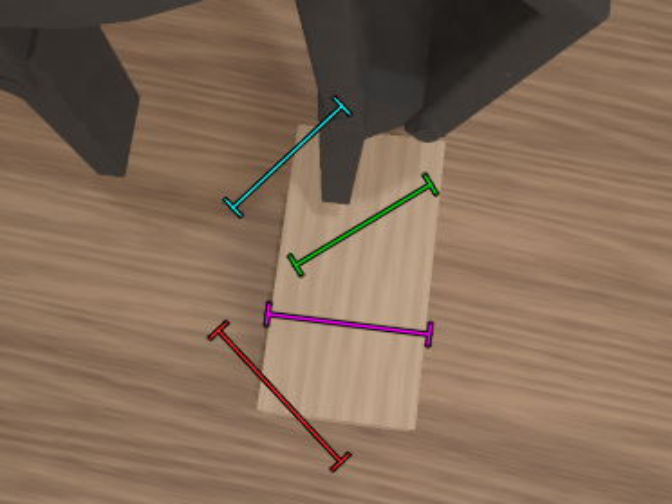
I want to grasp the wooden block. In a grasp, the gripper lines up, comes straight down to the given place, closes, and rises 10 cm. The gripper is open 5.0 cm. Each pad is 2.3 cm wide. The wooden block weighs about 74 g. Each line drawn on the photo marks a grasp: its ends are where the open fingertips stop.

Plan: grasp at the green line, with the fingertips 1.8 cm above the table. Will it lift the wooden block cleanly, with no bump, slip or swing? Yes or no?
No
